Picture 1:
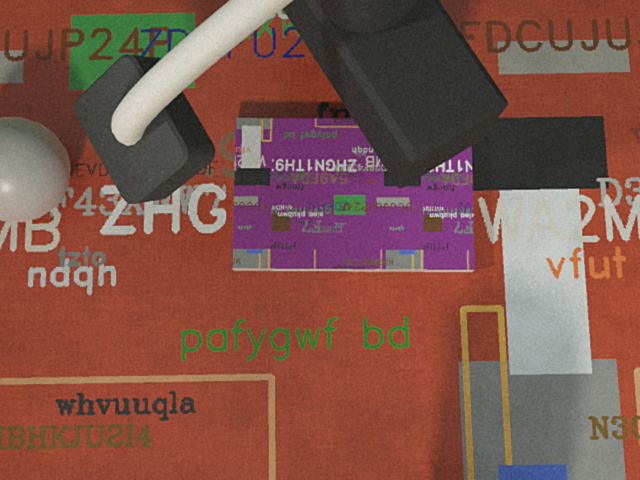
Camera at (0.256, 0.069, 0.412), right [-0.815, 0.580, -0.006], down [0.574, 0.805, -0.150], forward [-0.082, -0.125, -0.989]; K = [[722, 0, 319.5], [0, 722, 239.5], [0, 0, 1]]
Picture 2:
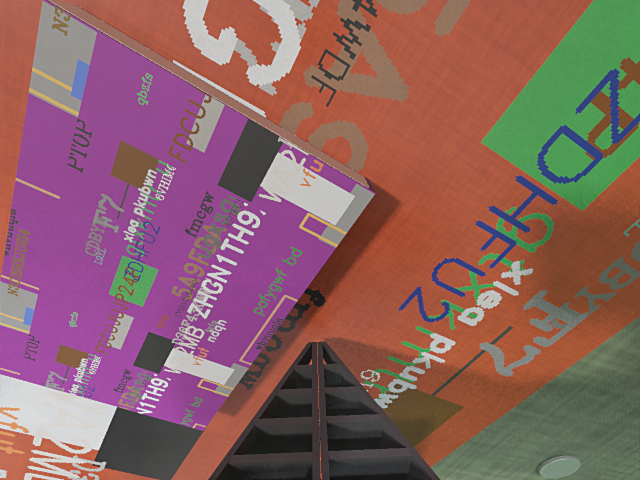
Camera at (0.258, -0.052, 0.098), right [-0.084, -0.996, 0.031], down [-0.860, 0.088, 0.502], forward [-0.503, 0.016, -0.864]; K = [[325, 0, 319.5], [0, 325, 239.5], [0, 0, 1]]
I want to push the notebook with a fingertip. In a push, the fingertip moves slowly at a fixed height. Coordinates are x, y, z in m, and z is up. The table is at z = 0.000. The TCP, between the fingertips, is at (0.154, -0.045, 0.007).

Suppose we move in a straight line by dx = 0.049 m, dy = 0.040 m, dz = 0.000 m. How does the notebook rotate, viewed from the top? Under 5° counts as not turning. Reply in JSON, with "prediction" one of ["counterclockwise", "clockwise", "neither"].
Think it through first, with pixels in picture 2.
The push goes from (317, 348) to (184, 257).
In picture 2, it goes mostly left.
The center of mass is at (159, 284).
The push's line passes above the center of mass.
Pushing left, above the center of mass, turns it counterclockwise.
Answer: {"prediction": "counterclockwise"}

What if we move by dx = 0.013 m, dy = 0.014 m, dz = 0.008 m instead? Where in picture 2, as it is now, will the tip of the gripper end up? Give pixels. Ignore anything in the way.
(277, 344)

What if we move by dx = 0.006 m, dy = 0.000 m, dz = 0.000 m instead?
(315, 338)

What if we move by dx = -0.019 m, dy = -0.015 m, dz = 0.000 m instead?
(355, 375)

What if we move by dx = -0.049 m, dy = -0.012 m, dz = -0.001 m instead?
(350, 416)

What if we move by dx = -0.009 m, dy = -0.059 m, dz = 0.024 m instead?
(486, 407)
